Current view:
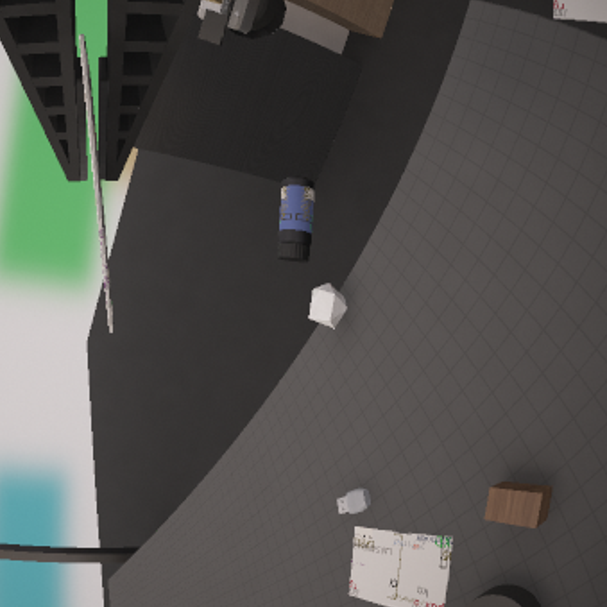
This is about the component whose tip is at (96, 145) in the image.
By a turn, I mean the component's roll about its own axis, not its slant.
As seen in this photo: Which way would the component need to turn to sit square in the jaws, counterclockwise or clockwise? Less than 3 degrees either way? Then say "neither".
Clockwise
